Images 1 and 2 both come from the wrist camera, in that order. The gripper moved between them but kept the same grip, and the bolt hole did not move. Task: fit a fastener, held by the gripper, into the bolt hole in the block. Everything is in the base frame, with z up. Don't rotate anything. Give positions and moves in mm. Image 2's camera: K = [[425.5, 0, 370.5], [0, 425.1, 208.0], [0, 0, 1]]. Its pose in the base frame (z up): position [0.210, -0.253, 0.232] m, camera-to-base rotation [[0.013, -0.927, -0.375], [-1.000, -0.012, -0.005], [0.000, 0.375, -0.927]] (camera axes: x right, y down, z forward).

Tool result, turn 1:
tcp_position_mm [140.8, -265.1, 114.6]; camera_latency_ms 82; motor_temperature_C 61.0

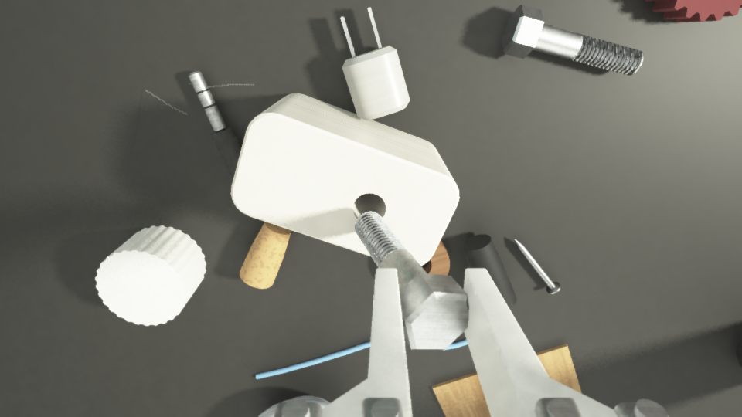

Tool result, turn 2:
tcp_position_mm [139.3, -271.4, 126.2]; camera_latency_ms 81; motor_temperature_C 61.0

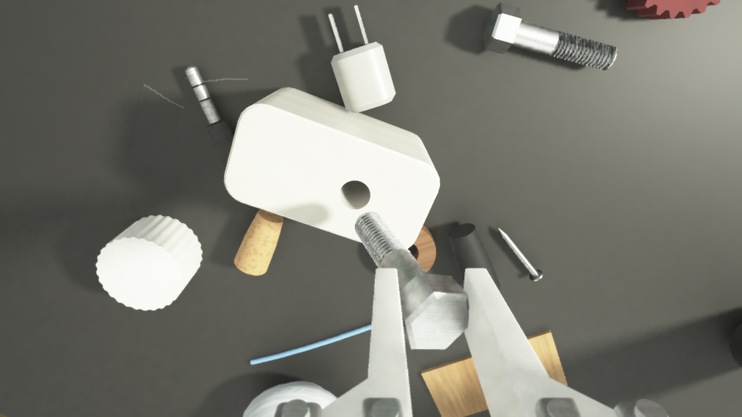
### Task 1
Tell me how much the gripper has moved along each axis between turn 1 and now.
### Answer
[-1.5, -6.3, 11.6]
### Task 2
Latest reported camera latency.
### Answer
81 ms
